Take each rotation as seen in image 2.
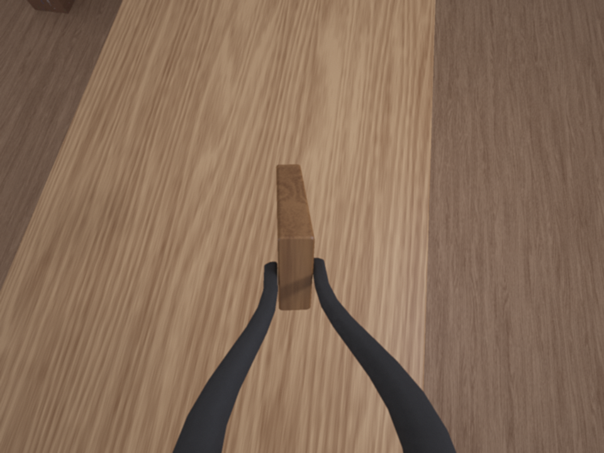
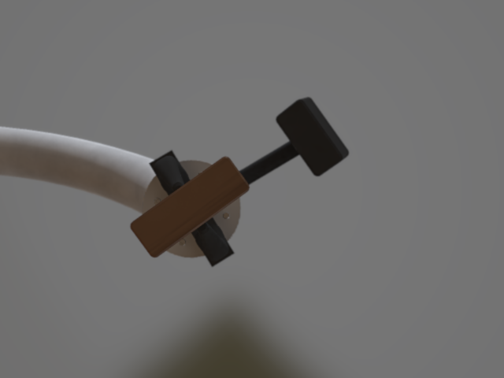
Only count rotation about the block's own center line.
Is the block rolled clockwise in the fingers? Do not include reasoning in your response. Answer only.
no
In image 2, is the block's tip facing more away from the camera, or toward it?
toward
